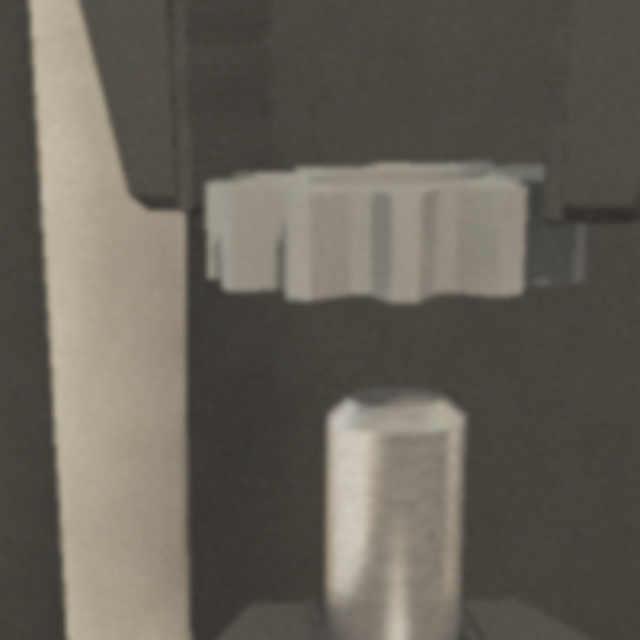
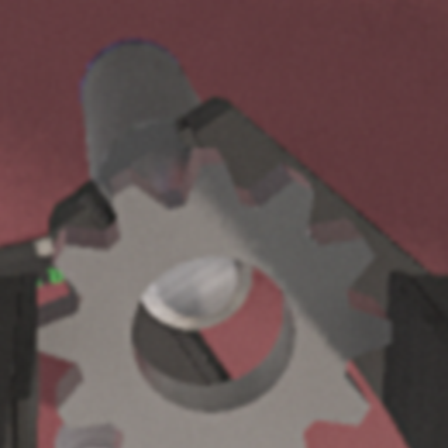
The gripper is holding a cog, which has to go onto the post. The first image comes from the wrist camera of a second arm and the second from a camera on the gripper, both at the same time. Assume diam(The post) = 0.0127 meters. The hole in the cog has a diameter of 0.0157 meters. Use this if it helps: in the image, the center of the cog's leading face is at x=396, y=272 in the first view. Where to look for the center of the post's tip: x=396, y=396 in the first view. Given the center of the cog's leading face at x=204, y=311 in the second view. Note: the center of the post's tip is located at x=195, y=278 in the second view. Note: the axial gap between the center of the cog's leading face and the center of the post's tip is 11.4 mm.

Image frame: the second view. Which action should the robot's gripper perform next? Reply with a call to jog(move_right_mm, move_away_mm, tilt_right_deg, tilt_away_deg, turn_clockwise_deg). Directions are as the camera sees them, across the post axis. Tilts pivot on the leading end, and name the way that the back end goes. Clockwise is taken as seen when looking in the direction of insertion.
jog(0.2, -0.5, 0, 0, 0)
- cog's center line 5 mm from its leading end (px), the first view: x=397, y=215
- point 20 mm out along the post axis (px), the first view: x=400, y=172
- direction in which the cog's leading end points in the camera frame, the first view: [0.04, 0.94, 0.33]
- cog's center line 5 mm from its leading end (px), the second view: x=209, y=326
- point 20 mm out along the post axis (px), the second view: x=213, y=332
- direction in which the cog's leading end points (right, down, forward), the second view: [0.07, -0.26, 0.96]
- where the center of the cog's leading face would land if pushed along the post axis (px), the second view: x=195, y=282
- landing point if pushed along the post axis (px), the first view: x=393, y=397
